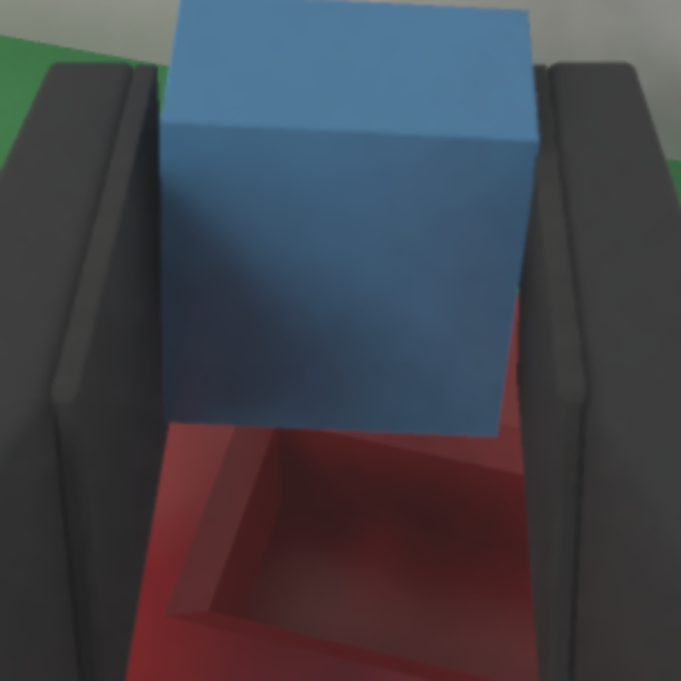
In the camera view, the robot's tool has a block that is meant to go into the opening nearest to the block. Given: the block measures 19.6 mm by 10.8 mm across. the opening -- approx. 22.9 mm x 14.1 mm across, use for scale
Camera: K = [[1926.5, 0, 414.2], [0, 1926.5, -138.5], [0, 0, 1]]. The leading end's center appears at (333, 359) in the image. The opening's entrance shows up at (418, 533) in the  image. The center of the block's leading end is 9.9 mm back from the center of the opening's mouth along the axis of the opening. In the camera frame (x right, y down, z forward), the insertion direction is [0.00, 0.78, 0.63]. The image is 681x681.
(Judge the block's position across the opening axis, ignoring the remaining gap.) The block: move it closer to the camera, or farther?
Closer
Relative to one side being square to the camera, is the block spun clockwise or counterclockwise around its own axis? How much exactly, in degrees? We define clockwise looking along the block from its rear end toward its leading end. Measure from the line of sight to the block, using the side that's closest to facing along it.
1 degree counterclockwise
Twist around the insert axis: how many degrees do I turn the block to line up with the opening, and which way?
14°, clockwise
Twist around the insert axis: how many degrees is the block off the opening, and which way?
14°, counterclockwise
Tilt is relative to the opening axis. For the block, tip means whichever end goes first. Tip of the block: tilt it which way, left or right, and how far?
4° to the right
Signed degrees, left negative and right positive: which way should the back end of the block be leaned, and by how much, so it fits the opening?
-4°
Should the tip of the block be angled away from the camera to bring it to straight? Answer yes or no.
yes
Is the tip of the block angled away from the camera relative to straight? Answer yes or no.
no
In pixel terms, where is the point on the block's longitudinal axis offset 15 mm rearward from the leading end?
(345, 180)
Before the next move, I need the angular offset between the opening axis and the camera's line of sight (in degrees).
32
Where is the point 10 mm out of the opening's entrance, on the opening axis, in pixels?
(418, 438)
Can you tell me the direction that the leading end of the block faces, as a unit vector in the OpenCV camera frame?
[-0.07, 0.82, 0.56]
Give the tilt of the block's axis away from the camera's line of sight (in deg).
41
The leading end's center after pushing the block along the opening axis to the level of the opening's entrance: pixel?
(336, 454)
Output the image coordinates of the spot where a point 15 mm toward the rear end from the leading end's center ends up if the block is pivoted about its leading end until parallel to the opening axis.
(326, 194)
